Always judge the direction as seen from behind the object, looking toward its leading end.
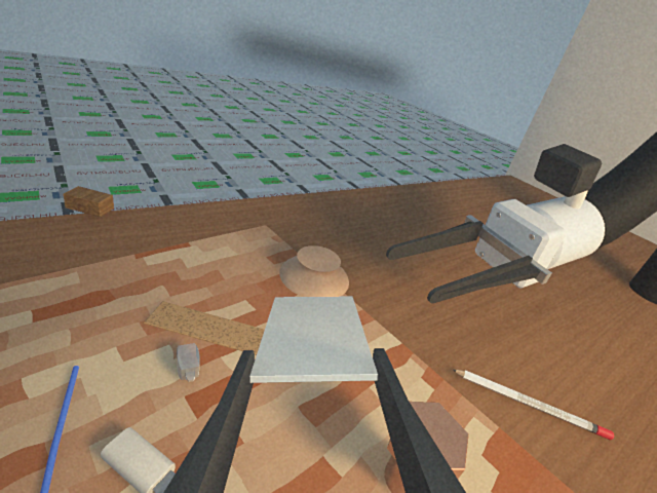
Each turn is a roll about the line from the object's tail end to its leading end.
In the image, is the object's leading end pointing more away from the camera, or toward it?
away
